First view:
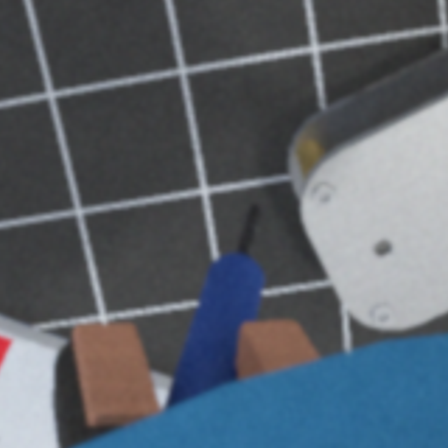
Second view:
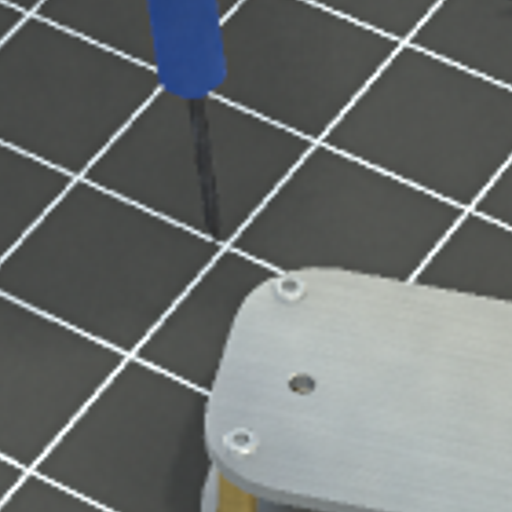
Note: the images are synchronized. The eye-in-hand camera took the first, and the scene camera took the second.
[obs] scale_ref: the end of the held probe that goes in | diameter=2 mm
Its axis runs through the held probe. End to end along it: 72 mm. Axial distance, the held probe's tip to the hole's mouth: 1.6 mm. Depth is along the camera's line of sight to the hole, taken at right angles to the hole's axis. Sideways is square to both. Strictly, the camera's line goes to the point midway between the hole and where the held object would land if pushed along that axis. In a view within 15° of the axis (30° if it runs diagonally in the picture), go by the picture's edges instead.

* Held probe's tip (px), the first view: (256,203)
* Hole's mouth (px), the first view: (383,249)
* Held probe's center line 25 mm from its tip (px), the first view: (236,277)
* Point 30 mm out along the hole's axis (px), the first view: (421,348)
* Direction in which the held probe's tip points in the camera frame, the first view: [0.34, -0.46, 0.82]
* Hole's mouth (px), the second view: (302,383)
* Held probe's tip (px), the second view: (215,242)
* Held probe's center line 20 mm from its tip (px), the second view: (197,112)
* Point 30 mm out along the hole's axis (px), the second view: (314,211)
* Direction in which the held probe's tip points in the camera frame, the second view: [0.16, 0.75, 0.64]
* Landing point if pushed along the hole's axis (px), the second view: (215,251)
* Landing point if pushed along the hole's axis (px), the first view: (255,199)

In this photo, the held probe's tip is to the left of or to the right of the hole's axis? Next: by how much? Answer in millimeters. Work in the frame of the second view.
11.6 mm left

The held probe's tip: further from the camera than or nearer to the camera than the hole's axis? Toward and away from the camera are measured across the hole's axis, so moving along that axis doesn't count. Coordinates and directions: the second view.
Further

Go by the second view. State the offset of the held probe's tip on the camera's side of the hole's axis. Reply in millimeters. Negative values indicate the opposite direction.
-21.6

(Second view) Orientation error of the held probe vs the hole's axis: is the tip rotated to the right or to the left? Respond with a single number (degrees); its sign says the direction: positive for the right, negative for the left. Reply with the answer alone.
9

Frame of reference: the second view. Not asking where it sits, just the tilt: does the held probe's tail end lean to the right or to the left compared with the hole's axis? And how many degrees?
9° left

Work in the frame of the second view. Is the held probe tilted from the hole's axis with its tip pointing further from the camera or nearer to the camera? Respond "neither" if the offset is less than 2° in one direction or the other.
Nearer

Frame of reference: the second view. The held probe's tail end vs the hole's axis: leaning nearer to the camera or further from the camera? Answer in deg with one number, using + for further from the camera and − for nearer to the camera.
9

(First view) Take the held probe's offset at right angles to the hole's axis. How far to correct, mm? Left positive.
-18.1 mm

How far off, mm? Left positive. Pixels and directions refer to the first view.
18.1 mm
